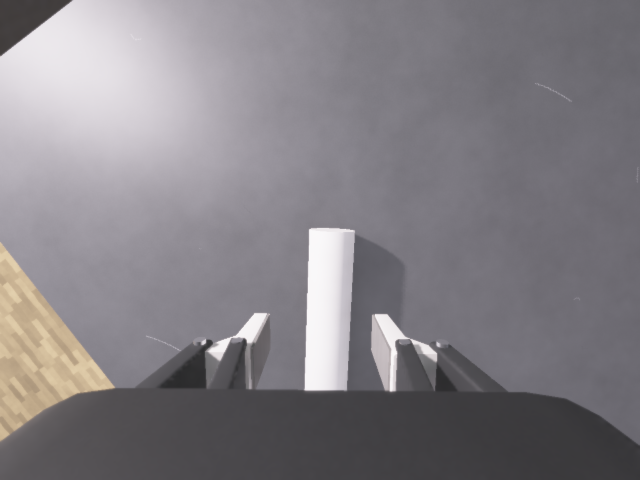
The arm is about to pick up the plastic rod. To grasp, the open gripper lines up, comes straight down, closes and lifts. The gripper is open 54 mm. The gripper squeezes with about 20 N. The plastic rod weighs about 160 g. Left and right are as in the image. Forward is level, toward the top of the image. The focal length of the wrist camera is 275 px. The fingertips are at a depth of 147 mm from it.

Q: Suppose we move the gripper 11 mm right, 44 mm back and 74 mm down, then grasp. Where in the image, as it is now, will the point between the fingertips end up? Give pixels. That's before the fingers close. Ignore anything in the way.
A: [335, 342]

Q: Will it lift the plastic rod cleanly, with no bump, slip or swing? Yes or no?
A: Yes

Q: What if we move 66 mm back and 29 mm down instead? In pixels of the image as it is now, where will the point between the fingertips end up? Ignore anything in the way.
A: [321, 406]

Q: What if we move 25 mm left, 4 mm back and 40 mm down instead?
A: [284, 310]
